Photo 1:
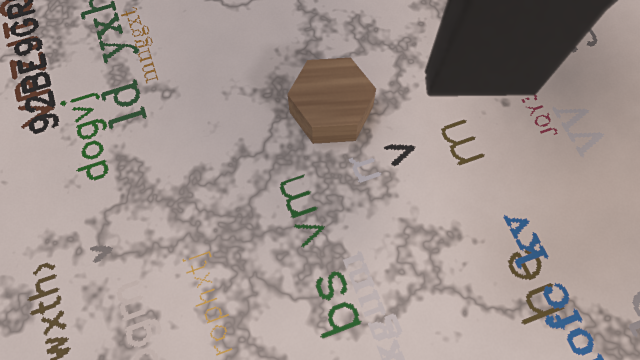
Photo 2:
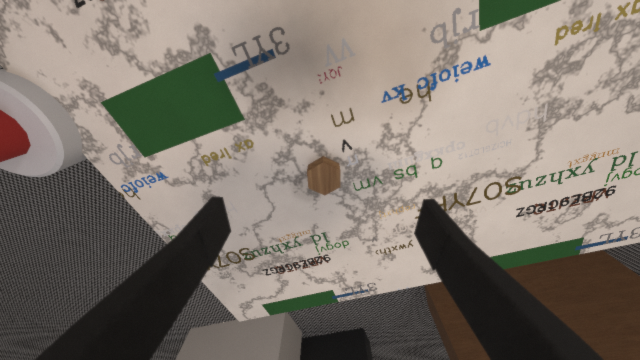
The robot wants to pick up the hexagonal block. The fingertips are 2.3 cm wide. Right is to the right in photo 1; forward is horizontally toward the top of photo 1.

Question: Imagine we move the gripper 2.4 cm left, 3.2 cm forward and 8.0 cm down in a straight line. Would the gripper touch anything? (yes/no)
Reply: no
